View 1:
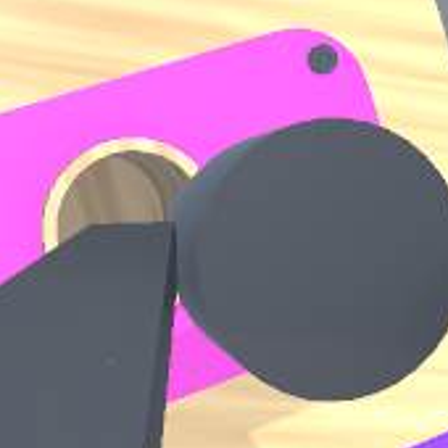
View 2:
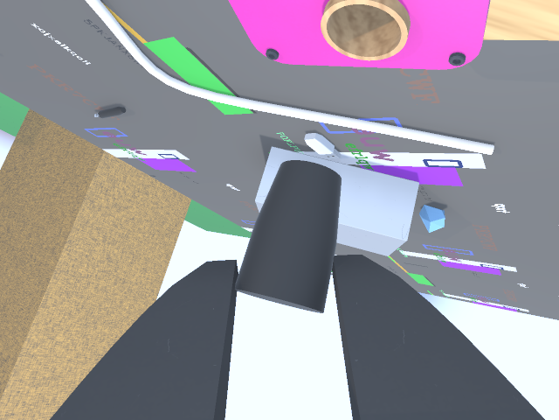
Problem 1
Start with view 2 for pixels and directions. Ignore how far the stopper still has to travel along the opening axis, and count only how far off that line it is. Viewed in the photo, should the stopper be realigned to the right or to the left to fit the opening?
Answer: Right
